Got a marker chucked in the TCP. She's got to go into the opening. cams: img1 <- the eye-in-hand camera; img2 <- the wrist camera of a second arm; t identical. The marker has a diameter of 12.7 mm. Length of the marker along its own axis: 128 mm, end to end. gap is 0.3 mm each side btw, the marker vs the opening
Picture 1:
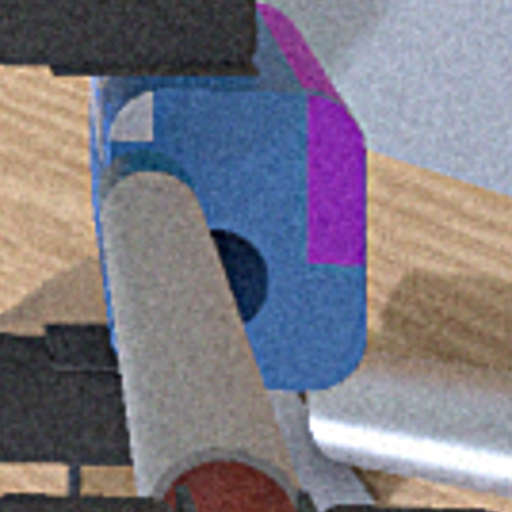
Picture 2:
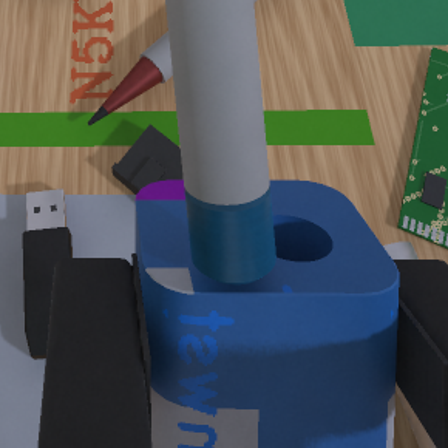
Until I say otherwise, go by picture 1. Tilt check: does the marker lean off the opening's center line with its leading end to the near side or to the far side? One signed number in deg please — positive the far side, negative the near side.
6
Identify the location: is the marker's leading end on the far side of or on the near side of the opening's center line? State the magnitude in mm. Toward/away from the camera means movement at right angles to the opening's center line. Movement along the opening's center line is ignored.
13.4 mm to the near side
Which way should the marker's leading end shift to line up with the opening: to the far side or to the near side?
far side
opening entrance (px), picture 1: (218,279)
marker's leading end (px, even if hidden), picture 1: (145,196)
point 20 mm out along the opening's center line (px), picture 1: (238,348)
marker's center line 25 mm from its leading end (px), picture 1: (159,251)
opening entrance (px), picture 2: (290,237)
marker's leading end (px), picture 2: (233,261)
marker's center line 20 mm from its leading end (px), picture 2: (221,136)
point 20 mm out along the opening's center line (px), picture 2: (292,120)
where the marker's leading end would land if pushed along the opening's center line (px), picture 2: (233,273)
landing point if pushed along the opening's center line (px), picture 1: (144,191)
